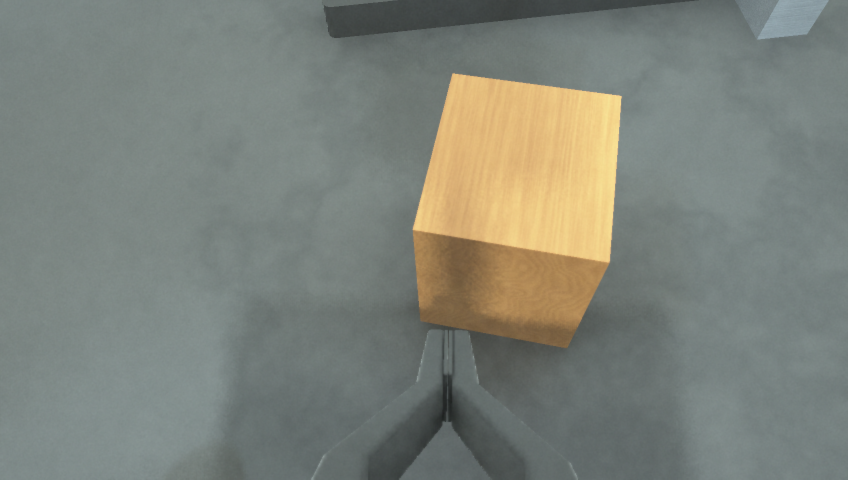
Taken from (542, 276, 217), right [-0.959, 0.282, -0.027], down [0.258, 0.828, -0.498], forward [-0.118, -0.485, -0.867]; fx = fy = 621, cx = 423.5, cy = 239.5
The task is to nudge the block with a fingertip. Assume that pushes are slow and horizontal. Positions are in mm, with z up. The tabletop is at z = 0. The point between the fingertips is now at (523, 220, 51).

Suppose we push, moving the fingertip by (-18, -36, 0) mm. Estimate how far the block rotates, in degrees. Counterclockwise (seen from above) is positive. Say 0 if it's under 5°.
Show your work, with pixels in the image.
The push goes from (448, 352) to (468, 228).
In the image, it goes mostly up.
The center of mass is at (512, 217). Projected to the push's height, it's at (517, 188).
The push's line passes left of the center of mass.
Pushing up, left of the center of mass, turns it clockwise.
Answer: -9
